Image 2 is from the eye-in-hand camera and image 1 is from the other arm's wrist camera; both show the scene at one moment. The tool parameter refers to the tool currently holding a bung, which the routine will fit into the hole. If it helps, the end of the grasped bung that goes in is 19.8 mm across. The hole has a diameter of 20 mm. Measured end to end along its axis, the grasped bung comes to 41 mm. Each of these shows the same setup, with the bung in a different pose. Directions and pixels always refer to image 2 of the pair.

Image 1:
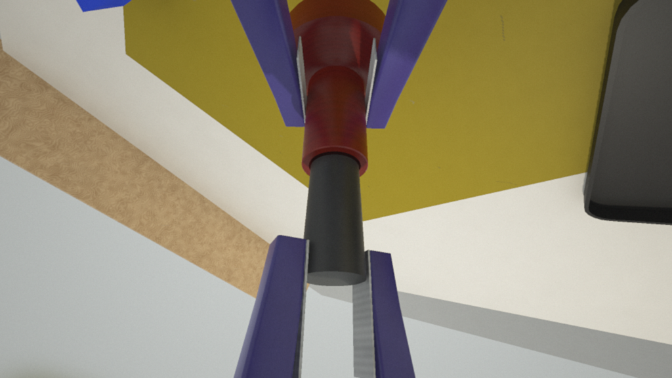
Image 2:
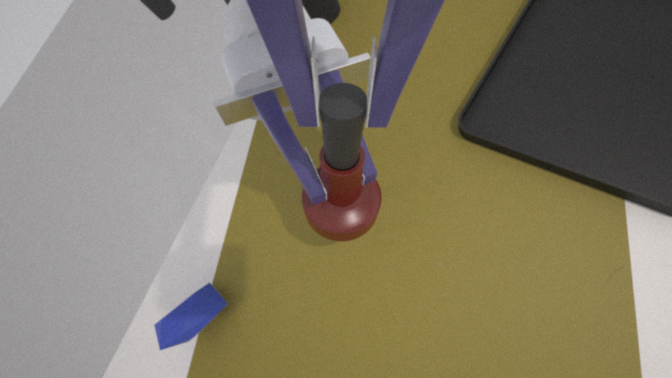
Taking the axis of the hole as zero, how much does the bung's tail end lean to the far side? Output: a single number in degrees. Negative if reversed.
0
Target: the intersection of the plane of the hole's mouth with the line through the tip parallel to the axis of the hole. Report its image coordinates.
x=342, y=155
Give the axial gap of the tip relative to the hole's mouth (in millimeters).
0.9 mm

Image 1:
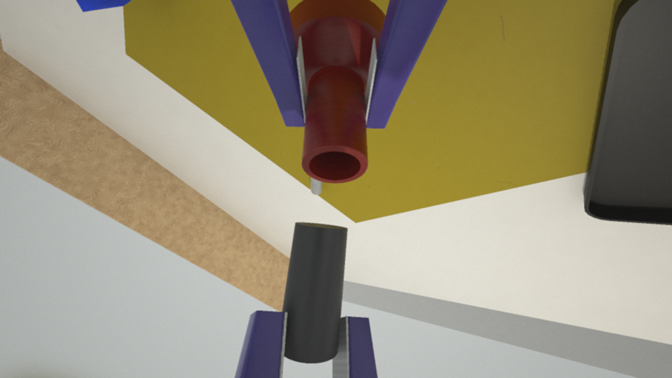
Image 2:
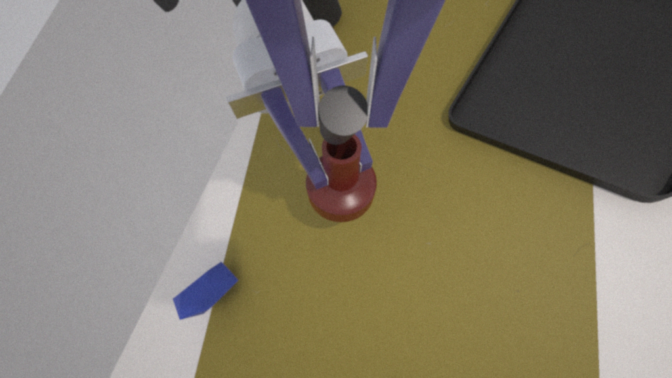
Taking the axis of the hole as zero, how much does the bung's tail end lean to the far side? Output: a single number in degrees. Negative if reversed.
-26
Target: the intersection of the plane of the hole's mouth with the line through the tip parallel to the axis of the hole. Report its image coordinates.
x=336, y=150
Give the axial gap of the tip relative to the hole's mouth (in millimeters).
23.6 mm
